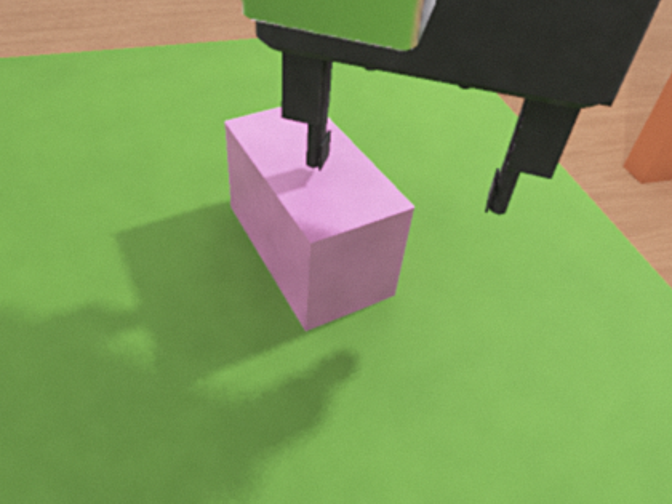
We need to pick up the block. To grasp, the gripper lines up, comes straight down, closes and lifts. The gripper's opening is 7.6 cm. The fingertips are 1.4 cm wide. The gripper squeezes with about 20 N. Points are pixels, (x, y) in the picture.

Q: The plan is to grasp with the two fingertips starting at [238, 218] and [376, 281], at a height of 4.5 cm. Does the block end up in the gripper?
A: No
